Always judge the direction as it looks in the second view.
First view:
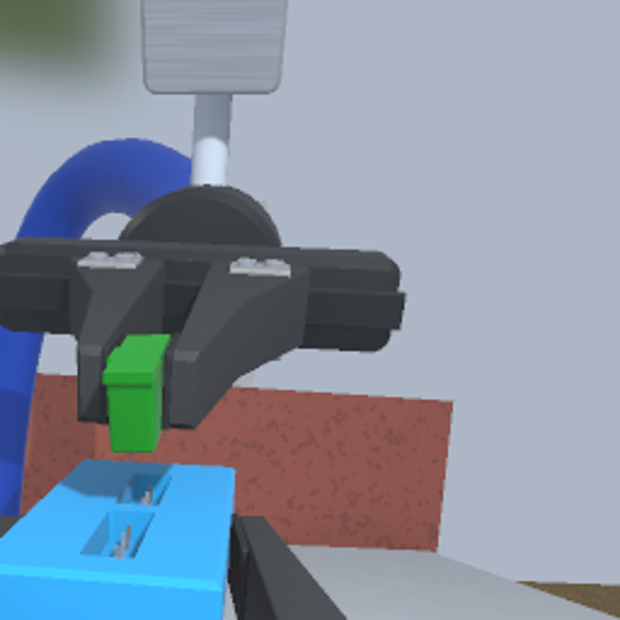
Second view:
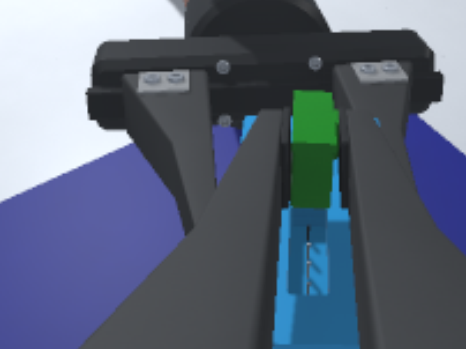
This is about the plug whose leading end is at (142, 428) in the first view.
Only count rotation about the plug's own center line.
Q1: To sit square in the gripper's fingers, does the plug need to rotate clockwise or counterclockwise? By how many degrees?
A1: clockwise, 1°
